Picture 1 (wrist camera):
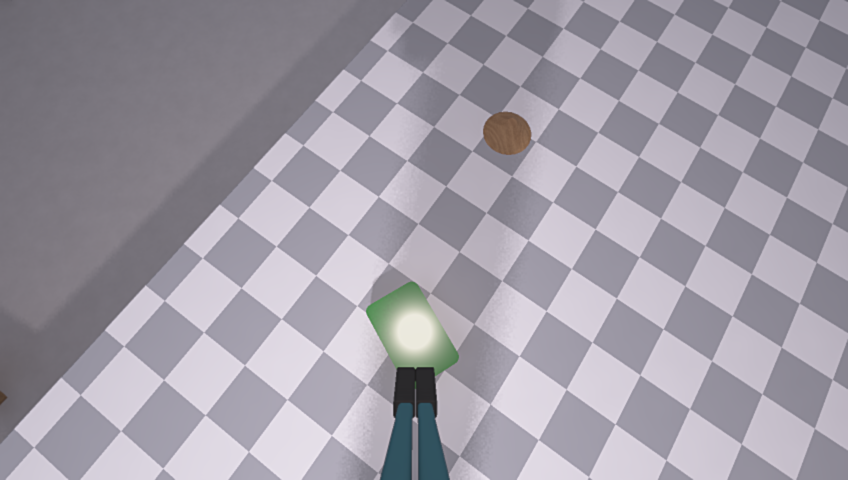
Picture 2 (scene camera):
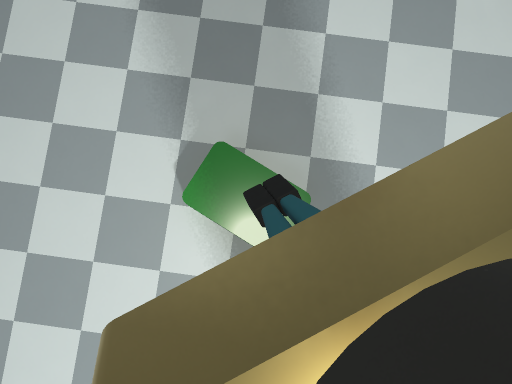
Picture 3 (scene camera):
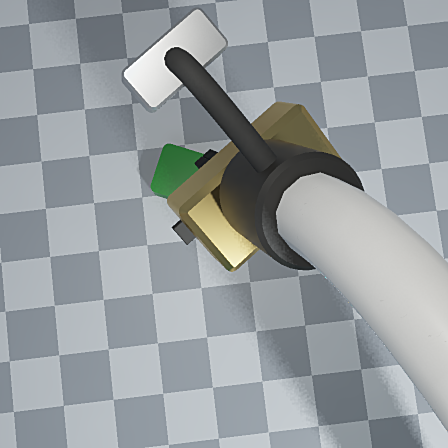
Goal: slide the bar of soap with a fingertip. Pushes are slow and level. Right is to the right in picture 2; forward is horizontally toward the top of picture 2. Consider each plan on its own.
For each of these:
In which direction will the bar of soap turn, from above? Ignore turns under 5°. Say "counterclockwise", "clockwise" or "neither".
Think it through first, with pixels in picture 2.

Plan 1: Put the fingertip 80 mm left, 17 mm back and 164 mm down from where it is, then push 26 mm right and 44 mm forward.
Center of mass: (246, 199)
Path: (158, 241) to (193, 185)
Looking along the push, its line passes 42 mm left of the center of mass.
Pushing on the left turns it clockwise.
Answer: clockwise

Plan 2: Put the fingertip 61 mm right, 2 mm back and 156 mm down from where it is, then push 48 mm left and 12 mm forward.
Center of mass: (246, 199)
Path: (341, 220) to (278, 205)
Looking along the push, its line passes 1 mm right of the center of mass.
That leaves almost no lever to turn it.
Answer: neither
